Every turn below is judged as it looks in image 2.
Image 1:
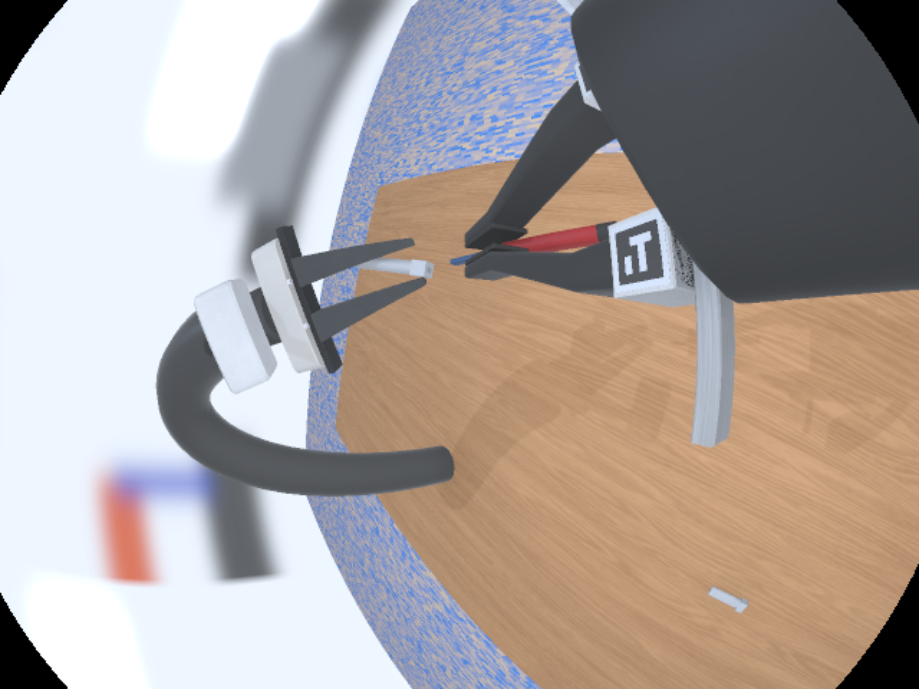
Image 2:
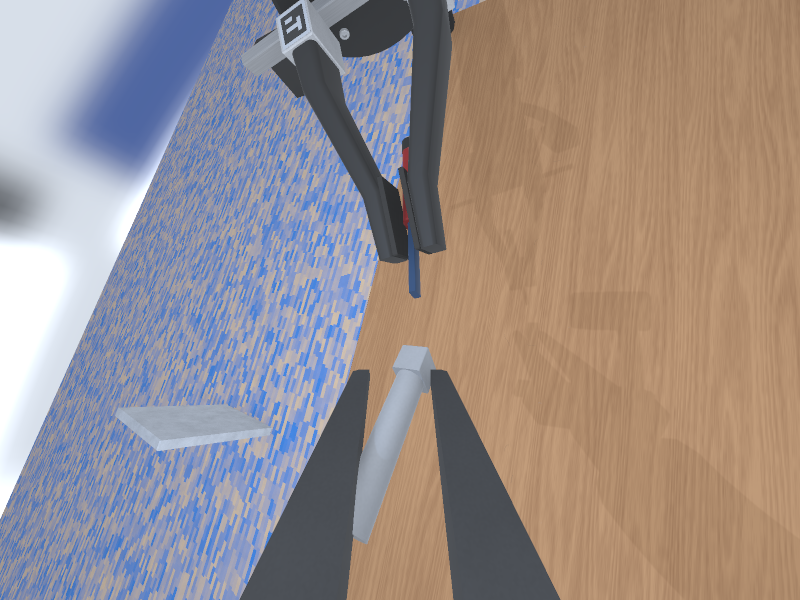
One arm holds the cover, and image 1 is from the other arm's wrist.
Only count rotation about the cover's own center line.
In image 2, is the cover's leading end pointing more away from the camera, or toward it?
Away

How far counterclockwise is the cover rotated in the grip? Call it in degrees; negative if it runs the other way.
19
